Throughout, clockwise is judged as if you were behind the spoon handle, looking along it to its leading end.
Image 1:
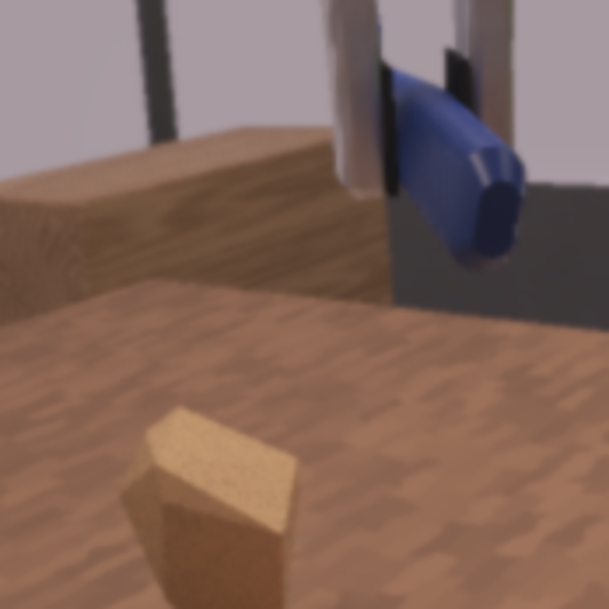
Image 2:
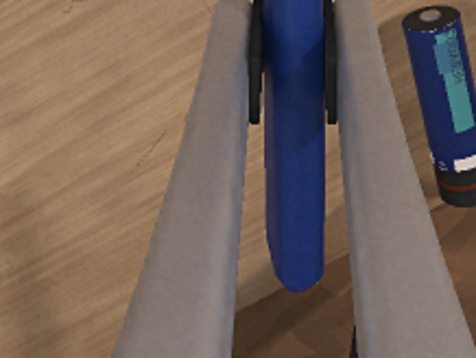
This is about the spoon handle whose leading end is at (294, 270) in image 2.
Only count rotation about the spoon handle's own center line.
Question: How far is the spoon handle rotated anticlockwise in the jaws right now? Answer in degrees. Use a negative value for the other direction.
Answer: 12
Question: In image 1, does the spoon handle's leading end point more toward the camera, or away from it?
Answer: Toward
